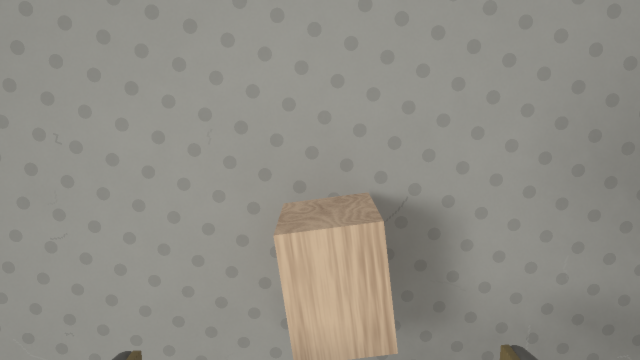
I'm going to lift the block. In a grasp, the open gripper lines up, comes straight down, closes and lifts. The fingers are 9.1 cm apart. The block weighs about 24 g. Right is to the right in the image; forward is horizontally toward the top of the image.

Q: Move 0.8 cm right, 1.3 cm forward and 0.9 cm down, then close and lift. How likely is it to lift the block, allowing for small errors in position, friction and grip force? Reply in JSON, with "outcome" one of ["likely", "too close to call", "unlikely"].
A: {"outcome": "unlikely"}
